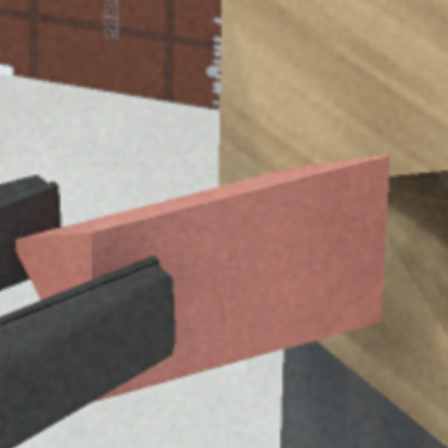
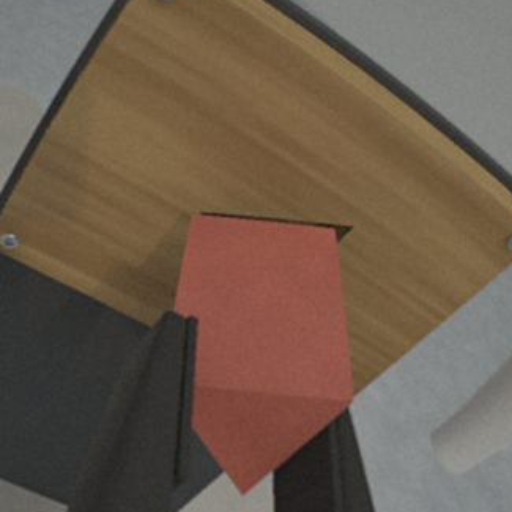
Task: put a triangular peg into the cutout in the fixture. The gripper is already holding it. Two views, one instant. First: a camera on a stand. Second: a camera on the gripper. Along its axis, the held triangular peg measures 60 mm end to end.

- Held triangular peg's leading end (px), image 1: (354, 214)
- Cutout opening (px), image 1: (427, 235)
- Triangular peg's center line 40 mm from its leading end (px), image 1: (163, 265)
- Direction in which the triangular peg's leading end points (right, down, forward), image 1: [0.93, -0.20, 0.32]
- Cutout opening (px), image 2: (272, 254)
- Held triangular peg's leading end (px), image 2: (259, 255)
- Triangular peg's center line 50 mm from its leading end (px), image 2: (253, 392)
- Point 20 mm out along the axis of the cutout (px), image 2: (274, 301)
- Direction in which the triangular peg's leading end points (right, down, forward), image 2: [0.06, -0.73, 0.68]
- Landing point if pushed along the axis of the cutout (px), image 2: (258, 231)
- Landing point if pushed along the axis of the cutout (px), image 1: (403, 199)
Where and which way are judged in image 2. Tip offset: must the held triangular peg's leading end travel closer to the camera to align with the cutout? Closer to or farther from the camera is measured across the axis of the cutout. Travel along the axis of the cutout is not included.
No
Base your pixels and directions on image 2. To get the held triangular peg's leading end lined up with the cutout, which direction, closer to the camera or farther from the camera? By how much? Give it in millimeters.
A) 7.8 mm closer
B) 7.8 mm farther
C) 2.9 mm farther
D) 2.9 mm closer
B
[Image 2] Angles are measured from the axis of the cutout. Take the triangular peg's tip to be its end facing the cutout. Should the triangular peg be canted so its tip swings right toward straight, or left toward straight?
Left
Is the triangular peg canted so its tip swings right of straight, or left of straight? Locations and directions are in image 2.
Right
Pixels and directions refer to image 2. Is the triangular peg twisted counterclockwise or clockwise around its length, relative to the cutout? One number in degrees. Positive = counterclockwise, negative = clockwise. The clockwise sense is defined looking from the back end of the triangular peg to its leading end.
1
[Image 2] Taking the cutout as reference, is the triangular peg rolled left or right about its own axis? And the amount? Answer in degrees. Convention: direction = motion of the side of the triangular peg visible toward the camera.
Left, 1 degree
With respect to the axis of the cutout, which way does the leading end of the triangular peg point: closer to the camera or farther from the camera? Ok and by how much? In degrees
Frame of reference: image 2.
Farther, 2 degrees
